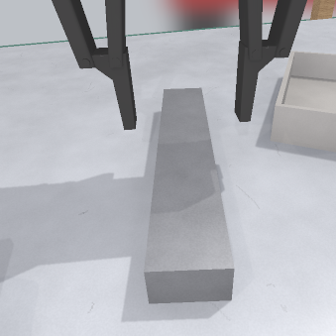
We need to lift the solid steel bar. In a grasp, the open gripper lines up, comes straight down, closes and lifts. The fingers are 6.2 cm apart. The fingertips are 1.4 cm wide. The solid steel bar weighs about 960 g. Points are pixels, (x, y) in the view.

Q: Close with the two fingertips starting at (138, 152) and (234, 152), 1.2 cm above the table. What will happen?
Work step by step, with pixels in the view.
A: Way in: clear.
The fingers overlap it by 0.9 cm from their tips.
Width at the pads: 3.4 cm
Once gripped, the pads press on it about 5° from head-on.
Weight: about 960 g
Center of mass: (185, 155), 0.1 cm horizontally from the middle of where it's gripped
The pads can hold that.
Answer: It's held firmly, and lifts cleanly.
